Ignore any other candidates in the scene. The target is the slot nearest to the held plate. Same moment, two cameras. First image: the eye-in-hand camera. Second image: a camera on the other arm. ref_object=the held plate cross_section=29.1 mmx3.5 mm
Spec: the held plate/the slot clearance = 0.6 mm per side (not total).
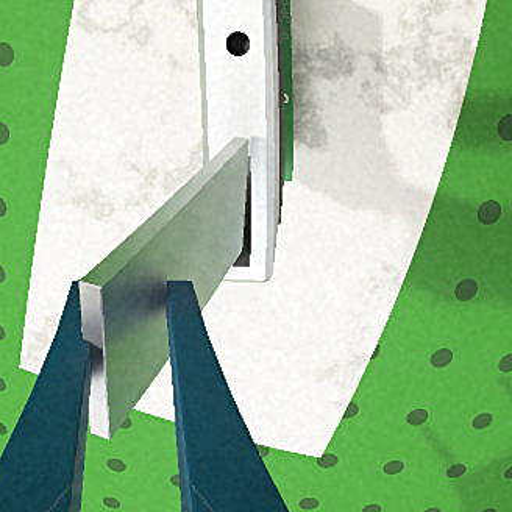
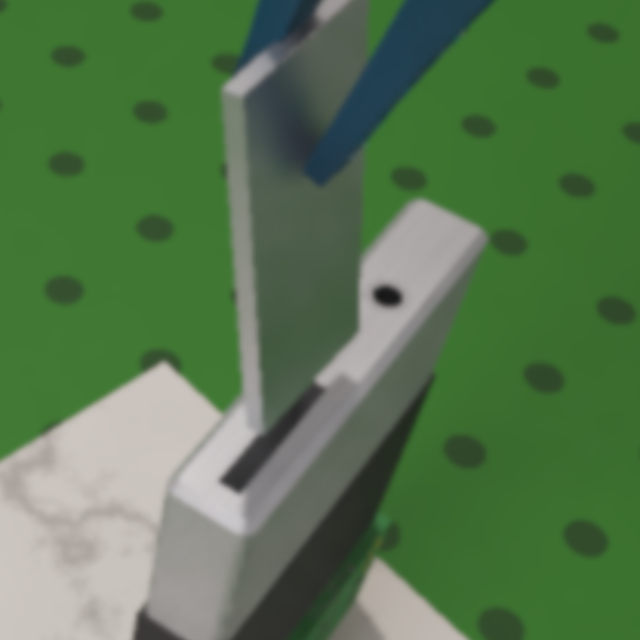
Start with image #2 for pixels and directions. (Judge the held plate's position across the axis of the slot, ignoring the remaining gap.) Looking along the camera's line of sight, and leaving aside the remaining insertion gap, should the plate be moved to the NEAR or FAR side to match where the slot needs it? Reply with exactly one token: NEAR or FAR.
NEAR
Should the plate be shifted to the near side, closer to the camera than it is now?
Yes
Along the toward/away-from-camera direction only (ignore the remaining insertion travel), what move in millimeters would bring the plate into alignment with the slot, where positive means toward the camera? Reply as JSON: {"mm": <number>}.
{"mm": 7}
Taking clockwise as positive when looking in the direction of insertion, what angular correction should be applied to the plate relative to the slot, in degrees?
-4°
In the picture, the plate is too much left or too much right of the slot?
Too much right
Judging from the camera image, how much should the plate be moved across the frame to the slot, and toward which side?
3 mm toward the left
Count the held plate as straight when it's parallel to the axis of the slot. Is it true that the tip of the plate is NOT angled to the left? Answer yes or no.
yes
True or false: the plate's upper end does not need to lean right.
false
